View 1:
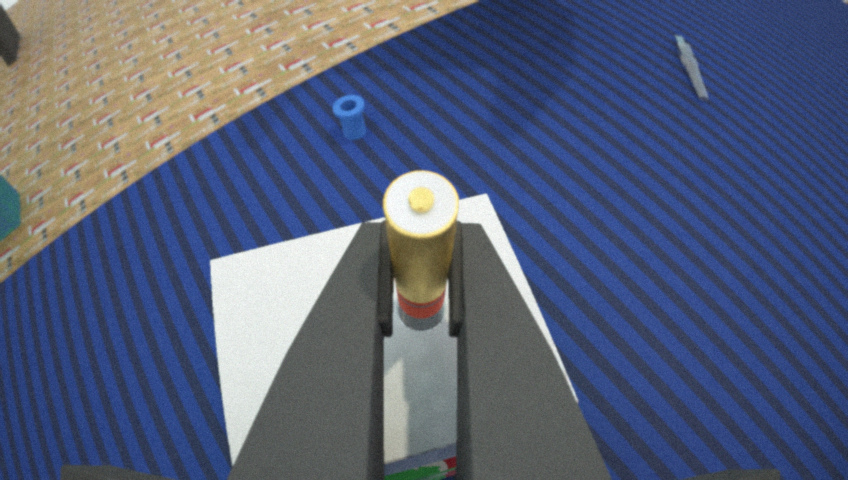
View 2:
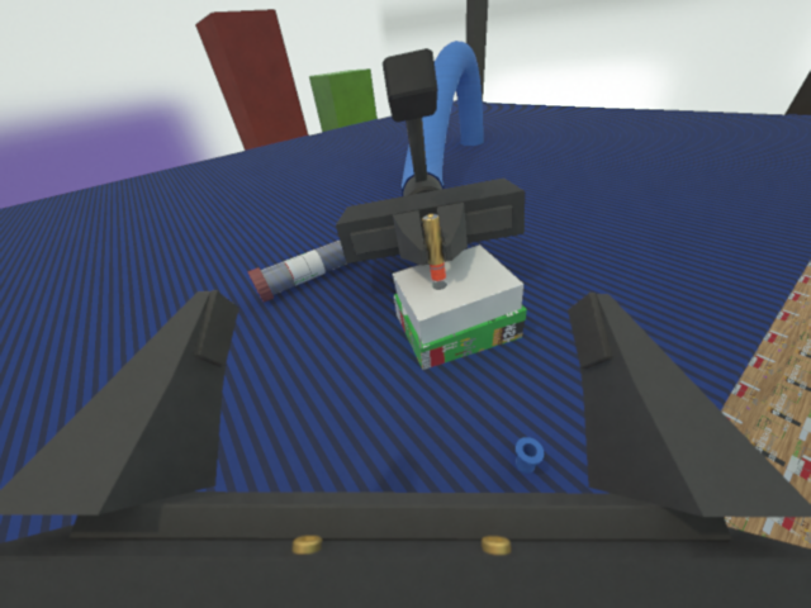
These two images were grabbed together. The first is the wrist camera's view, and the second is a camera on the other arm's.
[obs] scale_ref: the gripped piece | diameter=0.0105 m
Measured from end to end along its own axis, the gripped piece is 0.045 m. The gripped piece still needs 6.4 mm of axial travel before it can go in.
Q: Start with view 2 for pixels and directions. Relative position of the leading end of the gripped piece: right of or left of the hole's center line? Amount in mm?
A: 0 mm
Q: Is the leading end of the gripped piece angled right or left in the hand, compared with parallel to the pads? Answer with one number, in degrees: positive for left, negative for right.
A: 0
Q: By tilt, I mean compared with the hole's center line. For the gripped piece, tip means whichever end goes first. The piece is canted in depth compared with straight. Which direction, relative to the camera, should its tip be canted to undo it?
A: Away from the camera
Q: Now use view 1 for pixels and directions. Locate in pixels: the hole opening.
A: [421, 308]
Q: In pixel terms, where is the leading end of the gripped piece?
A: [421, 296]
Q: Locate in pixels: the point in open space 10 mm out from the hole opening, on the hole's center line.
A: [421, 288]
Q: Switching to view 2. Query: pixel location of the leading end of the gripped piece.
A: [438, 277]
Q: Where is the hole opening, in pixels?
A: [439, 284]
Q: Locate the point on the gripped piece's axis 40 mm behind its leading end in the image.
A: [431, 223]
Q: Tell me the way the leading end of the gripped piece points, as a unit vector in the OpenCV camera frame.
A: [0.17, 0.84, 0.51]
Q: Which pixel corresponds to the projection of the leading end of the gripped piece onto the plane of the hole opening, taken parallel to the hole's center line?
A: [439, 284]
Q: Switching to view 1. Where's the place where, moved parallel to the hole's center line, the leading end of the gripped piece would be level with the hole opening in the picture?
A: [421, 308]
